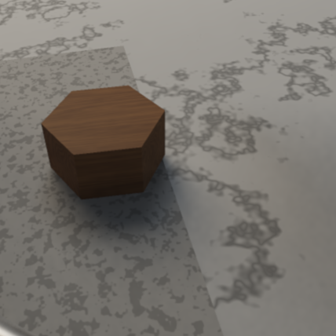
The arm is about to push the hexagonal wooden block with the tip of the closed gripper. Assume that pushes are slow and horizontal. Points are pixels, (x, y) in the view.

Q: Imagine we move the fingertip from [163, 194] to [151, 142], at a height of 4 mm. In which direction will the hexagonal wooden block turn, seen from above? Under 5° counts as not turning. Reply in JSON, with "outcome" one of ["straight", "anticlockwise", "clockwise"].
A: {"outcome": "anticlockwise"}
